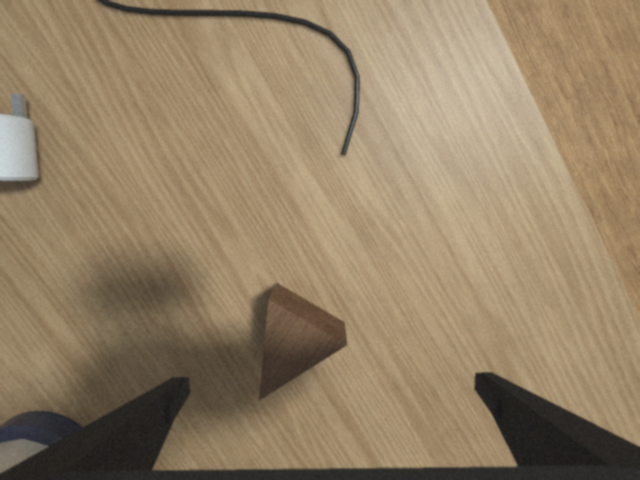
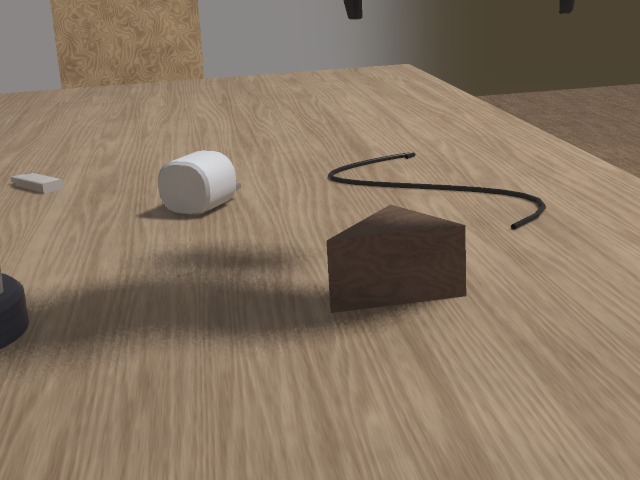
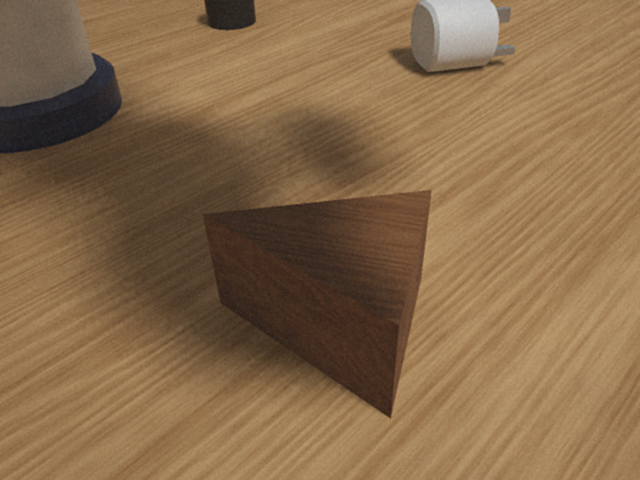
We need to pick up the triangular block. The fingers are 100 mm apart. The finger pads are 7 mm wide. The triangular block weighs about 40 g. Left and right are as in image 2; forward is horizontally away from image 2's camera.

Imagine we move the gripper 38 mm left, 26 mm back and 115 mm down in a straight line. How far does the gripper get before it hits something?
All the way
